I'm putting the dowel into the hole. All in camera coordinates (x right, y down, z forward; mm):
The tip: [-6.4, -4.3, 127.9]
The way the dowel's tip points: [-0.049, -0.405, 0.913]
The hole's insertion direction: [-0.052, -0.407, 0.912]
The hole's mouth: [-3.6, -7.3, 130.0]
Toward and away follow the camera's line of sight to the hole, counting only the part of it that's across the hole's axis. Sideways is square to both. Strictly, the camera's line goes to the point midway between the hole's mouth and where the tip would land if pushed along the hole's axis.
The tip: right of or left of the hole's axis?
left

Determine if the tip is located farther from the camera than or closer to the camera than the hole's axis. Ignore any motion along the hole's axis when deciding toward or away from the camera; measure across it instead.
farther

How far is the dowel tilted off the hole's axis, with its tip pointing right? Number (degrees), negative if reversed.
0

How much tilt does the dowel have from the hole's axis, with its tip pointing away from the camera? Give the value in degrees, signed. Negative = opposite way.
0
